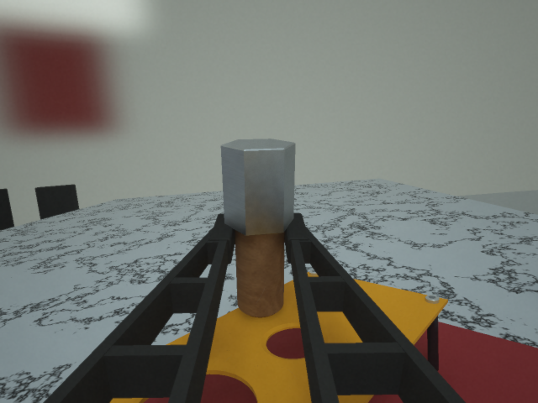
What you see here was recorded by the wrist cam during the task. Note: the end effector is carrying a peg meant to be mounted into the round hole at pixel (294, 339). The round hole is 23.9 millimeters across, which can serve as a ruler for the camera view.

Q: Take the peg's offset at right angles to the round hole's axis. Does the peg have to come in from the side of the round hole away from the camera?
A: Yes
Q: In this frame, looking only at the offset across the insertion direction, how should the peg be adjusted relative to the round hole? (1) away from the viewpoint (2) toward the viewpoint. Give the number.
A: 2
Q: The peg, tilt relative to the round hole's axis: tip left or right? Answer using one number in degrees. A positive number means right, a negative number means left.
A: -4
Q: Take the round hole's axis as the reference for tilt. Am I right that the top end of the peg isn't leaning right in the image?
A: No
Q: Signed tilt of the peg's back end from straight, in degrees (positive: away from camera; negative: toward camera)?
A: -11°
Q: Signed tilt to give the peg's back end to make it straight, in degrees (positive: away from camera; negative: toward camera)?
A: +11°
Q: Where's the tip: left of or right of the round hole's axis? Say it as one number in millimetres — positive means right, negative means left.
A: -14.1
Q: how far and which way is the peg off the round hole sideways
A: 14.1 mm left
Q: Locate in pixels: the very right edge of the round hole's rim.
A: (322, 337)
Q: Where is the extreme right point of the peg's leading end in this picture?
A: (279, 304)
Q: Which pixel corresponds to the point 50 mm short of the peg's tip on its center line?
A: (259, 213)
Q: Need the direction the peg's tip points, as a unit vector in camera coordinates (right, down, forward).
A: [0.00, 0.95, 0.32]
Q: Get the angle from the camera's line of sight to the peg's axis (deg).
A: 54 degrees
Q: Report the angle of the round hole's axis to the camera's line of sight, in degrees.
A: 59 degrees
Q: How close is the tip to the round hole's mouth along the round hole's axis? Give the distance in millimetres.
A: 2.1 mm
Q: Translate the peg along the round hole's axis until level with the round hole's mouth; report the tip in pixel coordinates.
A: (261, 309)
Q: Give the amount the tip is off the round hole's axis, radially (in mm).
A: 33.6 mm
